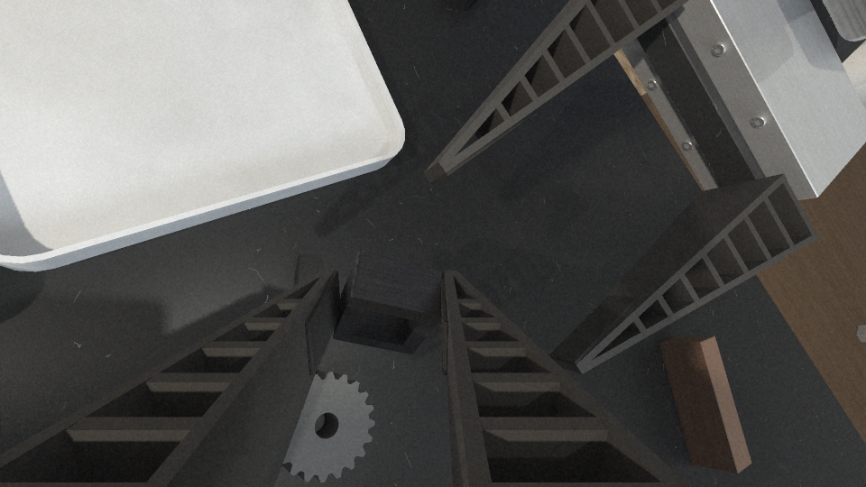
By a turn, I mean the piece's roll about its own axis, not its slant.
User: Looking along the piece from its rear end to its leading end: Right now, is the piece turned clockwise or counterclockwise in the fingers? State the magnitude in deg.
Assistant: clockwise, 21°
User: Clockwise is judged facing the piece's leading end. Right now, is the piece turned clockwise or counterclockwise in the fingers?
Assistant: counterclockwise
